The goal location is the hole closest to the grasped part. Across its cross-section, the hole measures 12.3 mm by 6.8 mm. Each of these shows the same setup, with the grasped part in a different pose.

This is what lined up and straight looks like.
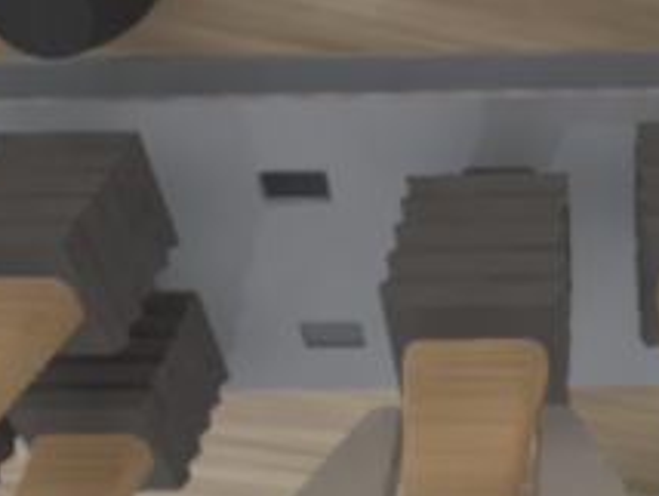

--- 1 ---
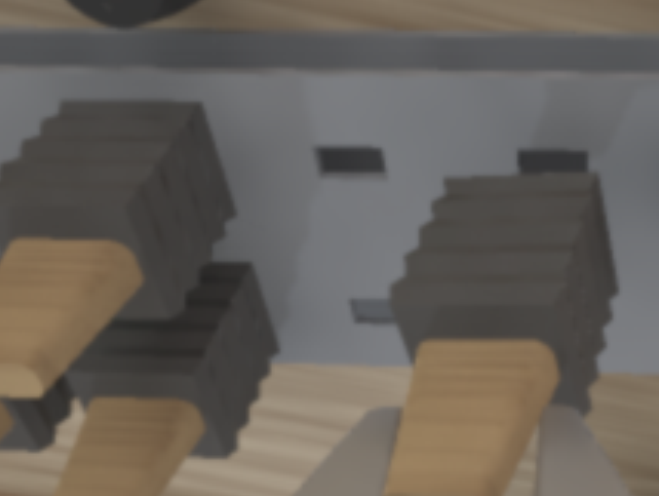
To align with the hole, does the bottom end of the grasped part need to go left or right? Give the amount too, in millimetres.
0 mm
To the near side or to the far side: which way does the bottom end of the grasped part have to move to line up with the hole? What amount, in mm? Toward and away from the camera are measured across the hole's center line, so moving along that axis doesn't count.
near side, 2 mm
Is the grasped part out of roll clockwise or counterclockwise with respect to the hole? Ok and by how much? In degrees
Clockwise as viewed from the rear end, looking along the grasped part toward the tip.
counterclockwise, 7.8°
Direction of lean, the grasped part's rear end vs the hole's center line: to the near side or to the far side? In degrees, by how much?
far side, 1.3°
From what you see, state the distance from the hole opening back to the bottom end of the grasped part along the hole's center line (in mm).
3 mm

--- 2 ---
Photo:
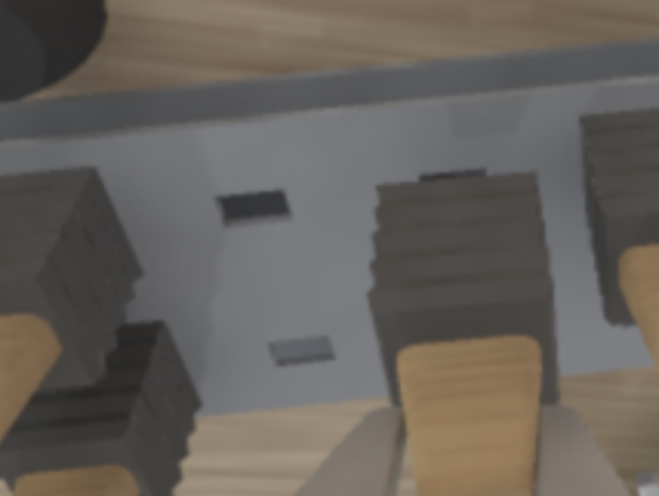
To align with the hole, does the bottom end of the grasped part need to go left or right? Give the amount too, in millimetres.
left, 1 mm
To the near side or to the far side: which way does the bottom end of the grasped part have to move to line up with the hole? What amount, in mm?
far side, 3 mm
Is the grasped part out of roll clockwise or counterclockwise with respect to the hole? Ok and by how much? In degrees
clockwise, 2.0°
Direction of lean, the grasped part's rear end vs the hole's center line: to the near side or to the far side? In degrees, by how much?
0.0°
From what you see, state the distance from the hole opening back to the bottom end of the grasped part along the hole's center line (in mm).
6 mm

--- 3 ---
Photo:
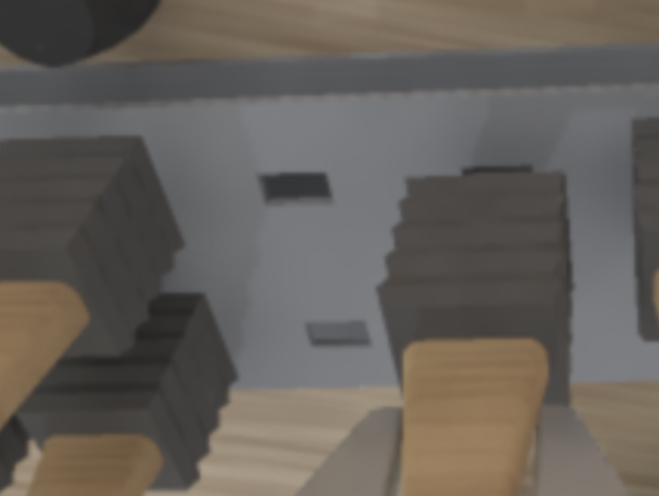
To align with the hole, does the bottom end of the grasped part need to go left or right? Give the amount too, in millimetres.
0 mm
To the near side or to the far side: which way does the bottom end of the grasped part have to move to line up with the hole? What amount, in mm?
0 mm
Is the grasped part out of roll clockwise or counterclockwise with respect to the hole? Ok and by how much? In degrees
0.0°
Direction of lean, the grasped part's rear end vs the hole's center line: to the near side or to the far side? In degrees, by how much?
near side, 0.4°
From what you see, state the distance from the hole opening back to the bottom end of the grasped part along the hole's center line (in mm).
1 mm
